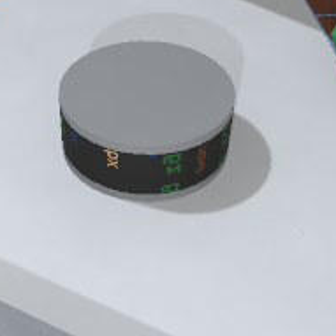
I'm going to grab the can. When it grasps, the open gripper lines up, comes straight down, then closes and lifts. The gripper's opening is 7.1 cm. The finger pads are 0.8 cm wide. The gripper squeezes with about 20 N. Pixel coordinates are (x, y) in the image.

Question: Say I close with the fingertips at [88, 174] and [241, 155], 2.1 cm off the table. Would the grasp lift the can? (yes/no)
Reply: no
